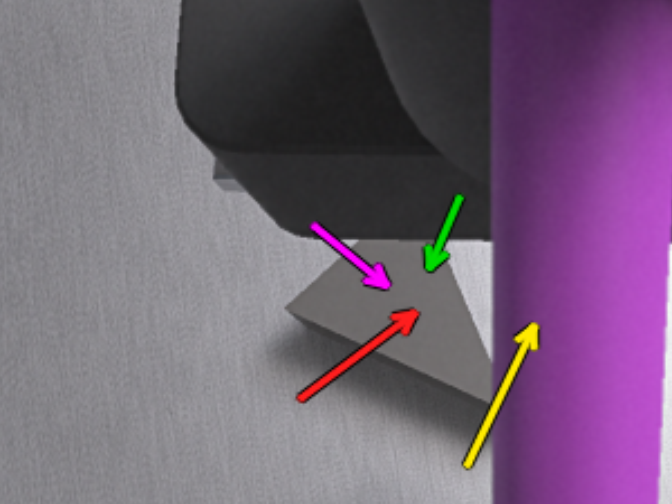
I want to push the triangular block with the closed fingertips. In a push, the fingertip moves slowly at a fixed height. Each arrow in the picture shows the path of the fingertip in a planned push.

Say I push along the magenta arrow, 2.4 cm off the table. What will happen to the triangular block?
It slides along with almost no turn.
